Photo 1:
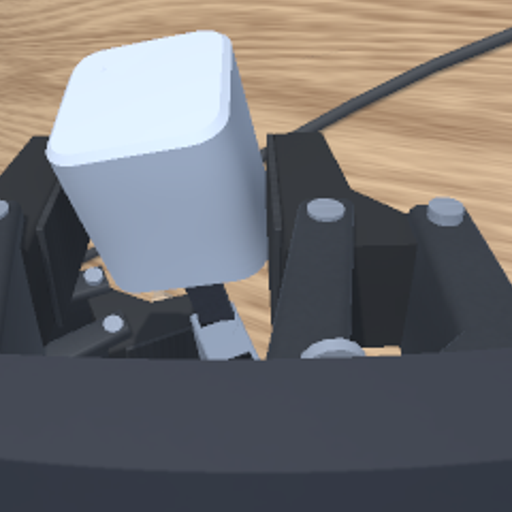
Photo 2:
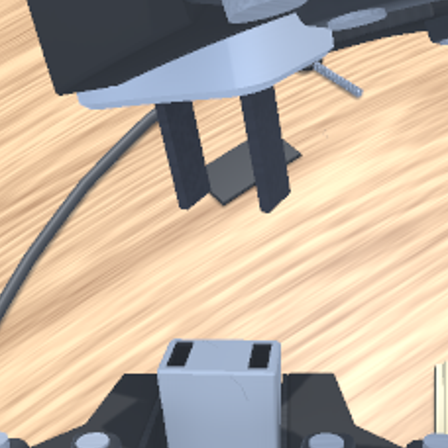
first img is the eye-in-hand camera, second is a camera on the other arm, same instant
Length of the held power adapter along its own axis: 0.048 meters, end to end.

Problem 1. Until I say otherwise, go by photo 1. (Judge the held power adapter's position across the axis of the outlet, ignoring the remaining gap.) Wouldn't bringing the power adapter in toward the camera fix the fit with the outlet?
No
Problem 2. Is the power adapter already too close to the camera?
Yes
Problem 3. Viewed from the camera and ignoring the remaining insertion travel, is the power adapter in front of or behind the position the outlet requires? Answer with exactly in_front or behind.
in_front
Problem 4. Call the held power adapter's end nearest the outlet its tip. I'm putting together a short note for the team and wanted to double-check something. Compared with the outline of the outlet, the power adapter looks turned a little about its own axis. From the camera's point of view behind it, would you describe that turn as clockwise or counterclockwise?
Clockwise
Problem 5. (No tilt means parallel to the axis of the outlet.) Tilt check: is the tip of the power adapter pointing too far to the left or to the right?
right
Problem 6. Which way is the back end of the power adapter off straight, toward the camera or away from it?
Away from the camera, by 5.5°.
